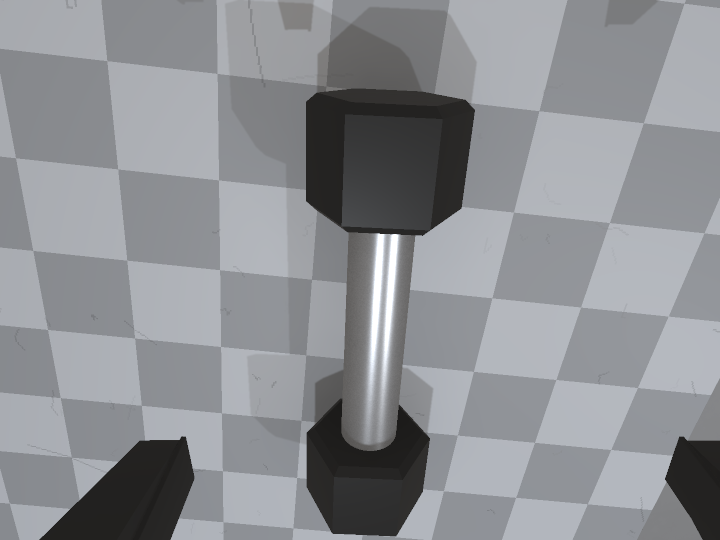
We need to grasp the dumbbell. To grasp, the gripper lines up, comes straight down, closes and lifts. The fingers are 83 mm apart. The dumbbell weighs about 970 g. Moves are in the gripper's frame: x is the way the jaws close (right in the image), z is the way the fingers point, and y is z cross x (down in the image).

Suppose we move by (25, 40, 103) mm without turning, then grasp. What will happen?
A finger hits the dumbbell on the way in.

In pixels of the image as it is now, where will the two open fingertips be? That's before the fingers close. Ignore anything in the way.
(354, 333) and (566, 332)
